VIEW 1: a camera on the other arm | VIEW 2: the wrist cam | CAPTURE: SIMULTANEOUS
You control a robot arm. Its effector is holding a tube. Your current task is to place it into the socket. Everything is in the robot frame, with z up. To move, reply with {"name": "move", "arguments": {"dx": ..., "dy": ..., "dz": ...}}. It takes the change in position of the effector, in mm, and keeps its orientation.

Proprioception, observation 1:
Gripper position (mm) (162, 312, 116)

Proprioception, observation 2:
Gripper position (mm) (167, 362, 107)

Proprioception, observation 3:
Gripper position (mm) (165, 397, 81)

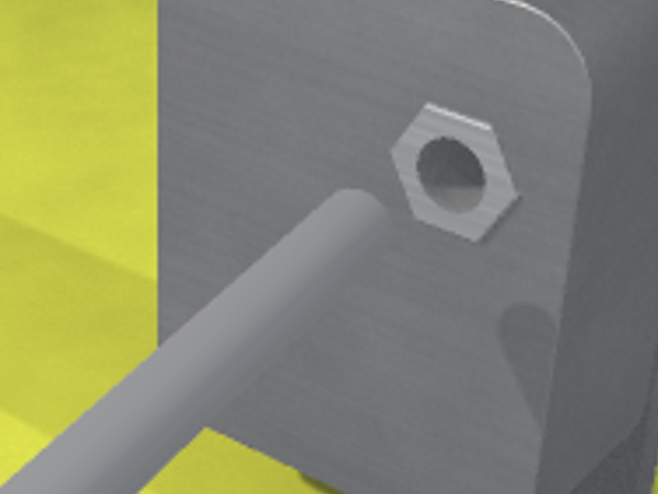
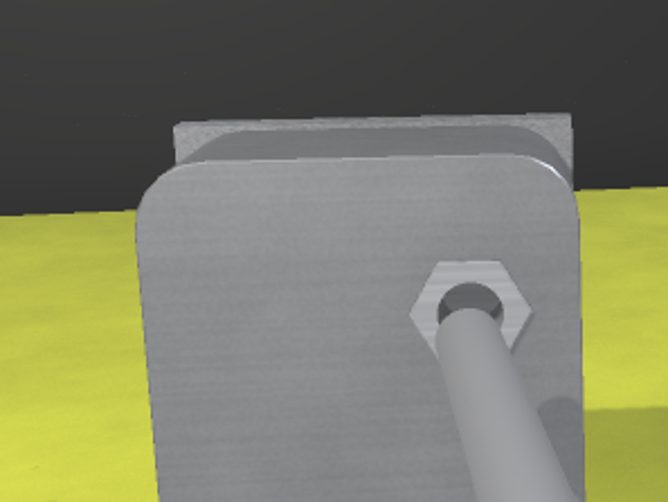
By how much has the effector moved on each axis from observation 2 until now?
(-2, 35, -26)
